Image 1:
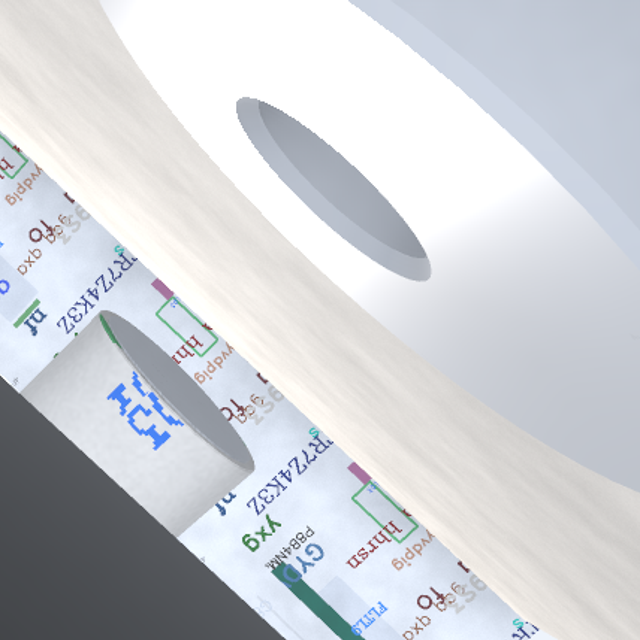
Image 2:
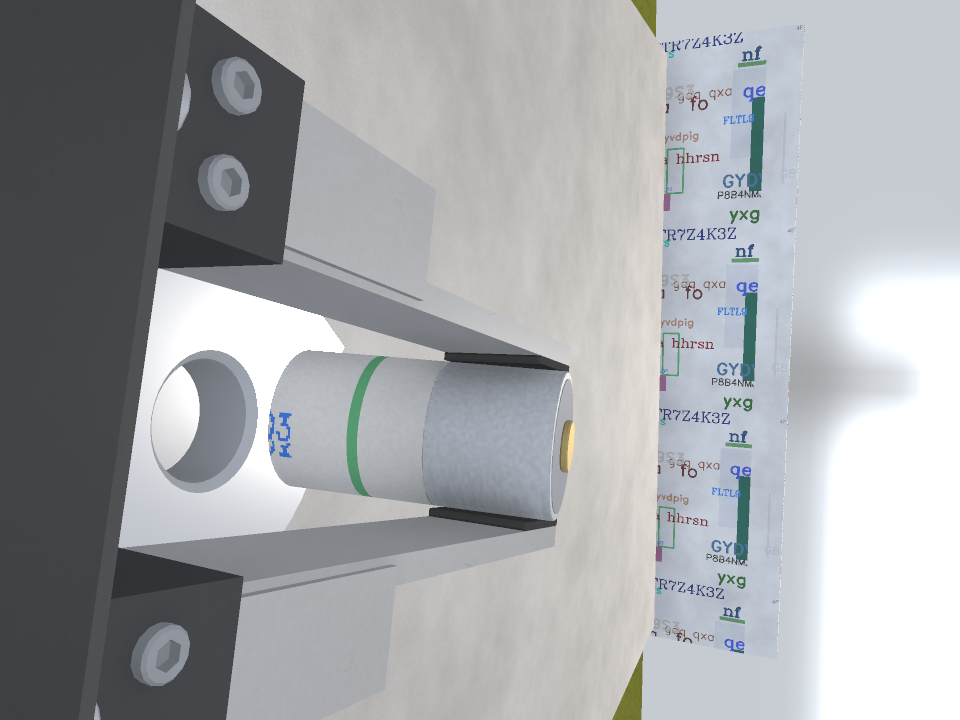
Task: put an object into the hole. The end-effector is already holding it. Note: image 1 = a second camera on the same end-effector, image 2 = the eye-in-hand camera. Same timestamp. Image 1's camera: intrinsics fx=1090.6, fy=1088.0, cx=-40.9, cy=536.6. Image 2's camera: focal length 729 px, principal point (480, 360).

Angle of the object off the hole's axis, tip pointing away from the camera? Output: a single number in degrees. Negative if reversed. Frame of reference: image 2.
-10
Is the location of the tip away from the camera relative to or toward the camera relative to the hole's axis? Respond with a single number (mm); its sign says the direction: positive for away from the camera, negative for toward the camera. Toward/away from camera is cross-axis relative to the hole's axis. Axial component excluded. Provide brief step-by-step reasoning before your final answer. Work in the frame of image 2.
Image 2: tip at (302, 417), hole at (209, 421)
Image 1: tip at (180, 387), hole at (330, 191)
Let g be the gap along the axis, d the offset away from image 2's camera, and s the offset downward in image 2
s ≈ -2.5 mm
In image 2 it looks 16.5 mm out along the axis: 0.72 g + 0.7 d + 0.01 s = 16.5
In image 1 it looks 26.2 mm out along the axis: 0.98 g + 0.21 d - 0.04 s = 26.2
Solving: g = 27.7 mm, d = -4.9 mm
=> -4.9
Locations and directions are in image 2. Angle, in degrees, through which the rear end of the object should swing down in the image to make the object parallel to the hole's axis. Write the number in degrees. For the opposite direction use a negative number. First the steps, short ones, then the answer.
Tip at (302, 417)
50 mm back along its center line: (563, 445)
If it were straight, that would be at (552, 440)
The difference has a component of 3.9 px down in the image
At about 5.98 px/mm, that's 3.9 / 5.98 = 0.7 mm
Its rear end leans asin(0.7 / 50) = 1° that way, so its tip points up in the image
=> -1
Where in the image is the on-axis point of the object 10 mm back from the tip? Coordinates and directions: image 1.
(119, 445)
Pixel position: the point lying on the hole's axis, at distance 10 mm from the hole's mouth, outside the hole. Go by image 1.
(267, 257)
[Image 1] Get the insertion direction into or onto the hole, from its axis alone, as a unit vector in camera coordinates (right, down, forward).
[0.67, -0.71, -0.22]
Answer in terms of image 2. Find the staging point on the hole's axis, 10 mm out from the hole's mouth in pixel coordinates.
(245, 424)
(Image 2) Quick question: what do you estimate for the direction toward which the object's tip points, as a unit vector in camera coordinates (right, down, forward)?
[-0.97, -0.08, 0.24]
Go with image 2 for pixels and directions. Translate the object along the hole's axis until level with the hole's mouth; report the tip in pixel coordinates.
(193, 407)
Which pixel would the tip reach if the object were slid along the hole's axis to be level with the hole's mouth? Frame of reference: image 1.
(358, 204)
